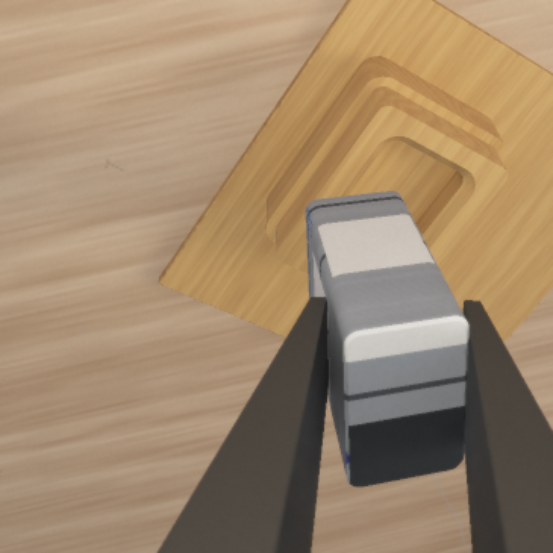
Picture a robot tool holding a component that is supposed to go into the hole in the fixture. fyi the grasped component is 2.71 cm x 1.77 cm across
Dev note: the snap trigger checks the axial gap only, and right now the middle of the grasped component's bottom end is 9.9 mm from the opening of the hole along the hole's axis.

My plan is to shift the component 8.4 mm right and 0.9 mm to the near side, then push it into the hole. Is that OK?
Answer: Not yet. Tilt the component's back end 7 deg left and 4 deg to the far side, pivoting on its leading end. Twist it 34 deg clockwise, as seen from its back end. Then make that move, and push it straight in.

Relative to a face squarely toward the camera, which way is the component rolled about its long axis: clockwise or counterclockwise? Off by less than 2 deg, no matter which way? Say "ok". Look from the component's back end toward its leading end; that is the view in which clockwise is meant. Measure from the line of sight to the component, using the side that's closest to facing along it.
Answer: Clockwise
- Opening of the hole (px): (391, 215)
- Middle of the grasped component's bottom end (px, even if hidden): (355, 259)
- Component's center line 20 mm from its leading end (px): (379, 327)
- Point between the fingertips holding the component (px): (394, 342)
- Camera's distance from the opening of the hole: 15.8 cm
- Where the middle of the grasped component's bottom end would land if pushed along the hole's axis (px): (350, 227)
